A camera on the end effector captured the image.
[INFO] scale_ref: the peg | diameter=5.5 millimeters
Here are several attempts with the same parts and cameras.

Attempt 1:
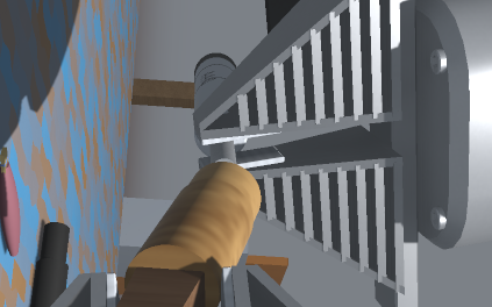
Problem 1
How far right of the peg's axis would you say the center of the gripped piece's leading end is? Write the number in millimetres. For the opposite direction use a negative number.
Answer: -0.2
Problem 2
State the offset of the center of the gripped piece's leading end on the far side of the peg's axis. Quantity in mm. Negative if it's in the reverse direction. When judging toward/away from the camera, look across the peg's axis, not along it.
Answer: -3.3
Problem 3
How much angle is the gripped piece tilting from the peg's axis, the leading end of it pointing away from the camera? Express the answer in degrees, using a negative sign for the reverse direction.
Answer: 0.0
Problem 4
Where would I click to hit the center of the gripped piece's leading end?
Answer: (225, 196)
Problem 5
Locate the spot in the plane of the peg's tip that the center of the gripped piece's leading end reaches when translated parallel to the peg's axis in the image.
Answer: (221, 156)

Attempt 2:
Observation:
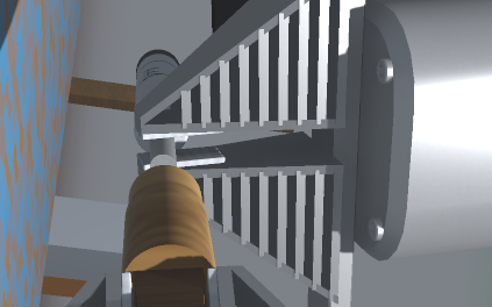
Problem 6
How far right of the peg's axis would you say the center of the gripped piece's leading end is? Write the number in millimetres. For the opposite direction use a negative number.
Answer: 0.0
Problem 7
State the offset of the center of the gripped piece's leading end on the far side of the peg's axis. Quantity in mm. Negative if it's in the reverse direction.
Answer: 0.0
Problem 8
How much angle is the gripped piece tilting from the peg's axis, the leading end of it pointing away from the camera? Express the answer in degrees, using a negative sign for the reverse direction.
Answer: 0.0
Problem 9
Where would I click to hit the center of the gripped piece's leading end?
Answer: (165, 199)
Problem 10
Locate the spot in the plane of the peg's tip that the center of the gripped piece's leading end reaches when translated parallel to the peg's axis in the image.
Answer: (163, 167)

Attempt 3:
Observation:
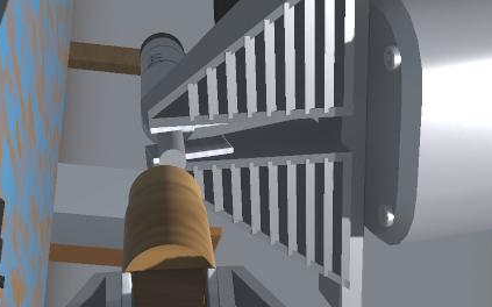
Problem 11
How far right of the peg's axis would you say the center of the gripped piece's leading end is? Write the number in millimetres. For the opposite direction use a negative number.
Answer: -2.1
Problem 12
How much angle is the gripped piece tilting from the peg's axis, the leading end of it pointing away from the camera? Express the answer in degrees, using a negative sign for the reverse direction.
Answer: 2.5
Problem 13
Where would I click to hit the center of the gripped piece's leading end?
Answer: (165, 199)
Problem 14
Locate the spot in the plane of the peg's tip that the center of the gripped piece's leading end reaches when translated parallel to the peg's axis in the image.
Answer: (162, 162)

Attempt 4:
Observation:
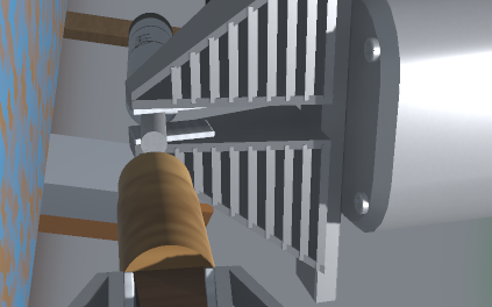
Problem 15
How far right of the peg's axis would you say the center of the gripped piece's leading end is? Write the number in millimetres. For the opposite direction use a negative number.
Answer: 0.0
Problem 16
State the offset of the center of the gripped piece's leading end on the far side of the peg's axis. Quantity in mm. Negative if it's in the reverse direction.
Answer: -1.4
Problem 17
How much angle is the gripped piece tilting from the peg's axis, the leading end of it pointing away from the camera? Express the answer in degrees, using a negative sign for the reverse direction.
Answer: 0.2
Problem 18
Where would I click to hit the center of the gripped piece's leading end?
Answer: (154, 185)
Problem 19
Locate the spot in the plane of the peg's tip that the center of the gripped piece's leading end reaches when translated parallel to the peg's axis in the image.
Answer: (153, 137)

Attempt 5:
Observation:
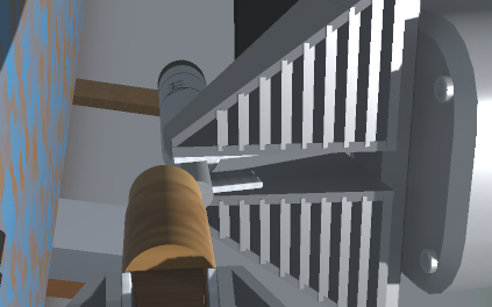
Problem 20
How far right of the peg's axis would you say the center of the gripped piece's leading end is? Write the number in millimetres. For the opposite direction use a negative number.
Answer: -6.2
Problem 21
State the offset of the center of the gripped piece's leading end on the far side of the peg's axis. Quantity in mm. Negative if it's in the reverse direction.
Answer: 0.1
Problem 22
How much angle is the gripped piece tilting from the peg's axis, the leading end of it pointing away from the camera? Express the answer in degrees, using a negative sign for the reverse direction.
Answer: 0.0
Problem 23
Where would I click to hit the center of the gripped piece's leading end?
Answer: (165, 199)
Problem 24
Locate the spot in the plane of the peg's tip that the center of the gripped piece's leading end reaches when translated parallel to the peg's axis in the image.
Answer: (165, 199)

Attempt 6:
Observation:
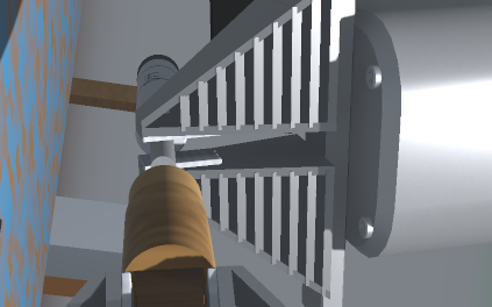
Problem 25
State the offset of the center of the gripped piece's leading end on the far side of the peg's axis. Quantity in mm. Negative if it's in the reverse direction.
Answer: -3.2
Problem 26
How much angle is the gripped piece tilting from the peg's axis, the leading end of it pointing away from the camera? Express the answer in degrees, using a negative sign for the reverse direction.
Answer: 0.0
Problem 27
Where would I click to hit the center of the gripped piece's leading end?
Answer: (165, 199)
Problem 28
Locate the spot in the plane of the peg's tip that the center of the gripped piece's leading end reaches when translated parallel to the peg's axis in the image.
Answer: (162, 154)

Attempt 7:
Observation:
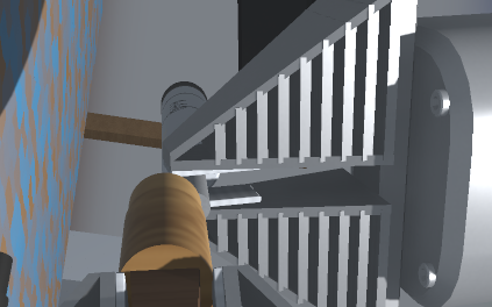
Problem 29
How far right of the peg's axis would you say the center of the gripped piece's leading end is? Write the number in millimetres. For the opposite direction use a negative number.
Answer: -5.6
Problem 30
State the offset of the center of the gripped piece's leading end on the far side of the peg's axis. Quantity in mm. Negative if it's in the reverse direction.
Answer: -0.4
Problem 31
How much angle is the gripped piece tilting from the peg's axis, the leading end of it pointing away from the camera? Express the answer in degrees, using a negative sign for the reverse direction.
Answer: 0.0
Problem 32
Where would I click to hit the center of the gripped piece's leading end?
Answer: (165, 207)
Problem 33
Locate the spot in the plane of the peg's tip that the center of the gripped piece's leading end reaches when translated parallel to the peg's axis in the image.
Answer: (165, 207)

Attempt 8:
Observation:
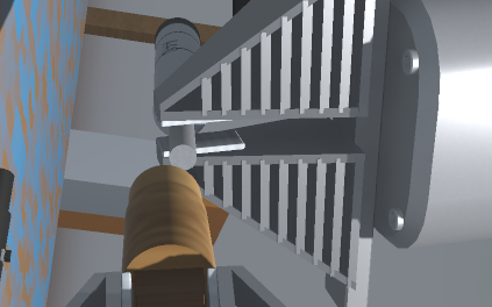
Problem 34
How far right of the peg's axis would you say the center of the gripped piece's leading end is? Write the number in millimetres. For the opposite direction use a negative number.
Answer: -3.6
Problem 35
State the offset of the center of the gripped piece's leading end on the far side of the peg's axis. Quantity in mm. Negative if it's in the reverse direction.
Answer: 0.9
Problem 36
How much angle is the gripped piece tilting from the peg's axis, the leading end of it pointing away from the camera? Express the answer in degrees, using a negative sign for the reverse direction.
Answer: 4.4
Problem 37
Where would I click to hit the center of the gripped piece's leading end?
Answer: (165, 199)
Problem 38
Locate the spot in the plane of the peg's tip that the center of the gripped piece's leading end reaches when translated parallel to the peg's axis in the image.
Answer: (165, 162)
